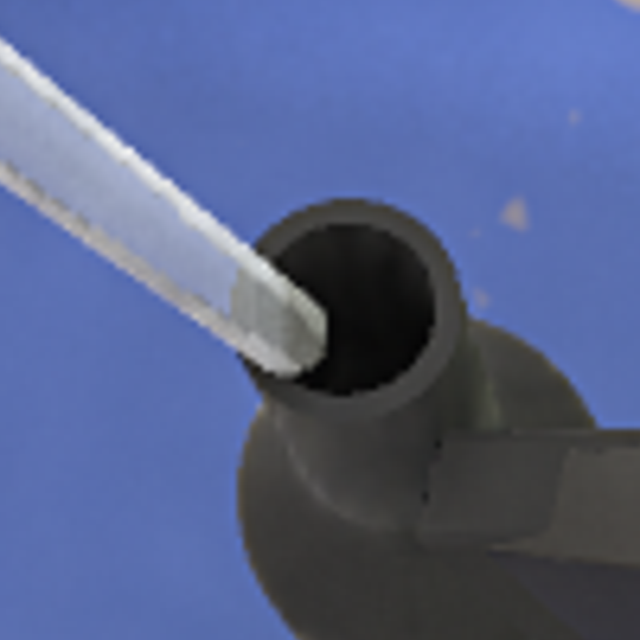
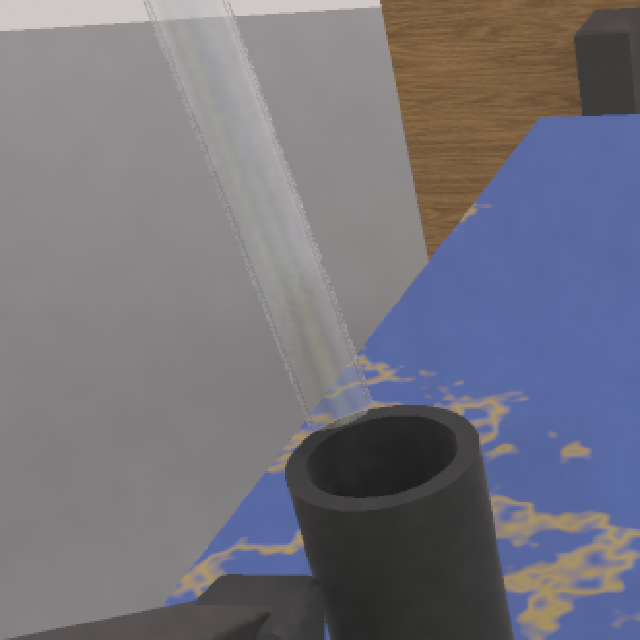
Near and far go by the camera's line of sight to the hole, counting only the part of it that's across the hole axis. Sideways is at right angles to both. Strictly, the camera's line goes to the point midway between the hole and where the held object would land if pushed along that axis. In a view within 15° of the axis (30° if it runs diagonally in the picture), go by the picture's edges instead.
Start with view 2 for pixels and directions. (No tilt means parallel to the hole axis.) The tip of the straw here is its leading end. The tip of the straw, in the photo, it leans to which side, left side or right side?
right
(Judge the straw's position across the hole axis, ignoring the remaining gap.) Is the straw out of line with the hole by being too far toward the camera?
No
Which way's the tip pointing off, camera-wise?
Toward the camera.
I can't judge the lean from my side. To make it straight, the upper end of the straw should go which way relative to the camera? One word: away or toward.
toward
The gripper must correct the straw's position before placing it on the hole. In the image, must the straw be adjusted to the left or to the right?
To the right
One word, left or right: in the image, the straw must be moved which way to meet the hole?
right
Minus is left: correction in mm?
2.5 mm
